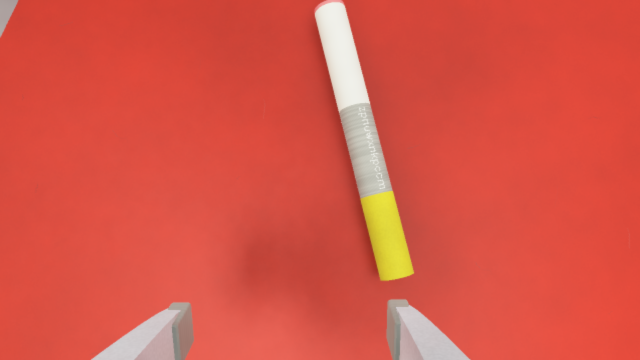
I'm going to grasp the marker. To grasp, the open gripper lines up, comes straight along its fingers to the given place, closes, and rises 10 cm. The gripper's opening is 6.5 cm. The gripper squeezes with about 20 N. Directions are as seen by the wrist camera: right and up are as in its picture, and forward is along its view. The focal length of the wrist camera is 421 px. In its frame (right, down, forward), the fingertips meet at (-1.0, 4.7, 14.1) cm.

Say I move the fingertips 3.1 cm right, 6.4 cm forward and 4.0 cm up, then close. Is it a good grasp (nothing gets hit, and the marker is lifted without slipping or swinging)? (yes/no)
yes

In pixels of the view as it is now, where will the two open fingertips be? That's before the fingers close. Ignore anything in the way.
(297, 195) and (430, 194)
